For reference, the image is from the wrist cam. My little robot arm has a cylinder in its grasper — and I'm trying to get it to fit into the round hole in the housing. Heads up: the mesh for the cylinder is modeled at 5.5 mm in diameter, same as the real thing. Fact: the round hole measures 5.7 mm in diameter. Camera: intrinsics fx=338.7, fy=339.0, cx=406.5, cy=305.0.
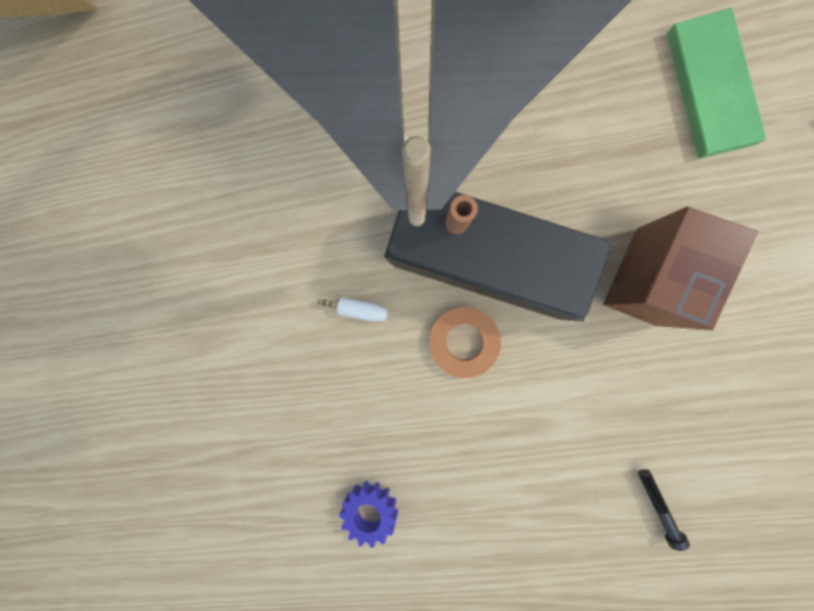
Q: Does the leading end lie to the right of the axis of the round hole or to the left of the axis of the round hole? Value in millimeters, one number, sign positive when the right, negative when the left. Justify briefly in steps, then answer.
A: Leading end at x=416, y=218, round hole at x=464, y=208
Gap along the axis ≈ 2.2 mm
Pushed straight in, it lands at x=416, y=220
Its miss has a component of 47.1 px to the left
Scale that way ≈ 2.81 px/mm
Offset = 47.1 / 2.81 = 16.8 mm
Answer: -16.8

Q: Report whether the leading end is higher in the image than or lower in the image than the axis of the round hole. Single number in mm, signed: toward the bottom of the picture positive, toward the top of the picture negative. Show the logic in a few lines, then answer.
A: Leading end at x=416, y=218, round hole at x=464, y=208
Gap along the axis ≈ 2.2 mm
Pushed straight in, it lands at x=416, y=220
Its miss has a component of 11.3 px toward the bottom of the picture
Scale that way ≈ 2.82 px/mm
Offset = 11.3 / 2.82 = 4.0 mm
Answer: 4.0

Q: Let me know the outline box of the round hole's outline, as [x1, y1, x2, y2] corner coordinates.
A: [456, 200, 472, 216]

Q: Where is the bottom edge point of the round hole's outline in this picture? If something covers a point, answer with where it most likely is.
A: x=464, y=216

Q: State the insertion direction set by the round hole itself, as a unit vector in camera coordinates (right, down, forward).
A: [0.03, -0.02, 1.00]

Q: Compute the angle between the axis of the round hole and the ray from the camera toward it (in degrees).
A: 17 degrees

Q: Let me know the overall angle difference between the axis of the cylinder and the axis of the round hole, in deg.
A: 0 degrees
